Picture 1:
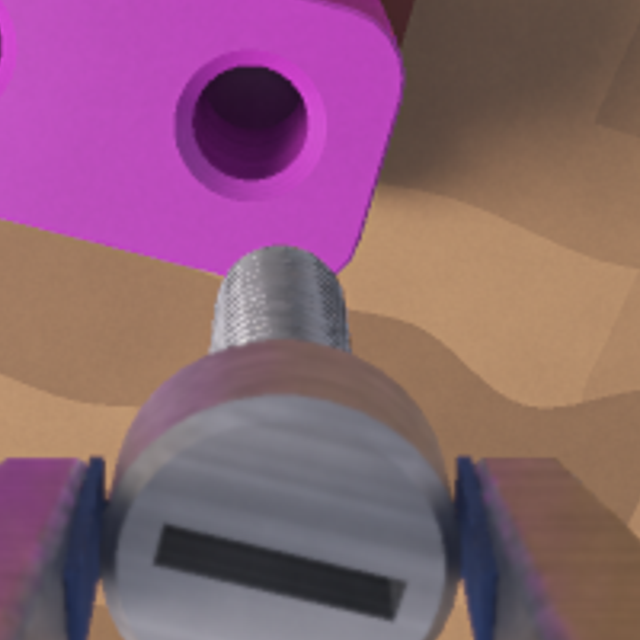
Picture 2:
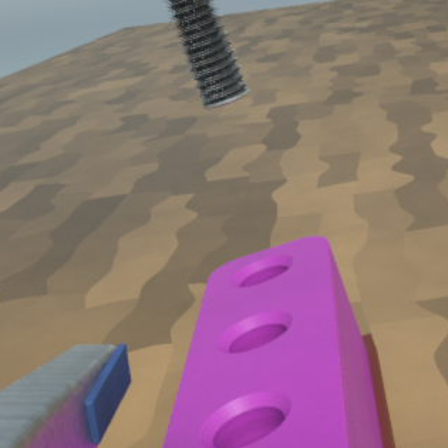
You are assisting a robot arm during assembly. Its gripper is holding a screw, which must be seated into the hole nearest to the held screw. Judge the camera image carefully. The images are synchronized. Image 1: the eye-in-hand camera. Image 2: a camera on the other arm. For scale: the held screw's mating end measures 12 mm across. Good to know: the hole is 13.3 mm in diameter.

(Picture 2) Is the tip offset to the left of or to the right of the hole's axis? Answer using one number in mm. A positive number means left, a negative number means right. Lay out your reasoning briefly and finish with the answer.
Tip at [227, 100], hole at [261, 270]
Gap along the axis ≈ 40.7 mm
Pushed straight in, it lands at [285, 255]
Its miss has a component of 27.8 px right
Scale that way ≈ 3.93 px/mm
Offset = 27.8 / 3.93 = 7.1 mm
Answer: -7.1

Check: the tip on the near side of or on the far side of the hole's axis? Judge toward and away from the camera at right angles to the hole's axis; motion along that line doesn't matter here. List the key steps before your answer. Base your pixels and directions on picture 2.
Picture 2: tip at [227, 100], hole at [261, 270]
Picture 1: tip at [280, 304], hole at [250, 127]
Let g be the gap along the axis, d the offset away from picture 2's camera, and s the offset to the right in picture 2
s ≈ 7.1 mm
In picture 2 it looks 39.8 mm out along the axis: 0.95 g + 0.33 d - 0.01 s = 39.8
In picture 1 it looks 4.0 mm across the axis (right is positive): 1.0 d - 0.02 s = 4.0
Solving: g = 40.5 mm, d = 4.1 mm
Answer: far side
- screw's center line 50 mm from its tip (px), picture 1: [280, 554]
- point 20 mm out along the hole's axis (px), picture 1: [246, 169]
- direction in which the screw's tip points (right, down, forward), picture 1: [0.00, -0.40, 0.92]
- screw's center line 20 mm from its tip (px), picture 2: [193, 13]
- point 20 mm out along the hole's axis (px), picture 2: [232, 197]
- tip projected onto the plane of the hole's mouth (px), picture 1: [280, 192]

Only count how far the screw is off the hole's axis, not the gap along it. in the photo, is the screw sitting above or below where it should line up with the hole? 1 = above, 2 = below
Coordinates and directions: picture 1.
2

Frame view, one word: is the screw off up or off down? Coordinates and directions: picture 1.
down

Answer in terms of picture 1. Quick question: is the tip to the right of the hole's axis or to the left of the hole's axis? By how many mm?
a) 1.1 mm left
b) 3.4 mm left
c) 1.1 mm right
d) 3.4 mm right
d

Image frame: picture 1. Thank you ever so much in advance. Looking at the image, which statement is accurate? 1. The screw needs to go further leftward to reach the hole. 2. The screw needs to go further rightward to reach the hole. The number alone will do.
1
